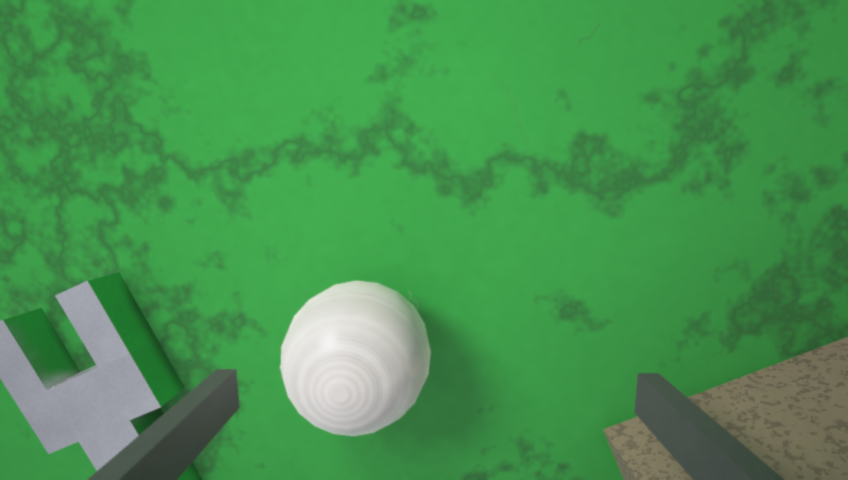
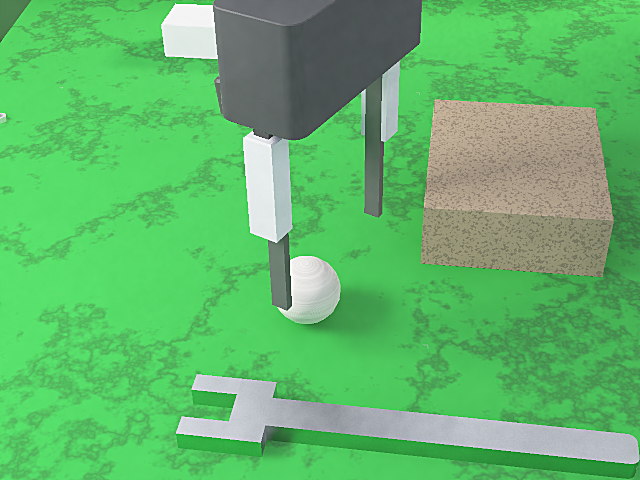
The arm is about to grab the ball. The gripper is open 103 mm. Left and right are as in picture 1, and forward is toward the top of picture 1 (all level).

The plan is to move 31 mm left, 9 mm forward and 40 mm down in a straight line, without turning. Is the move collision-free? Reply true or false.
false
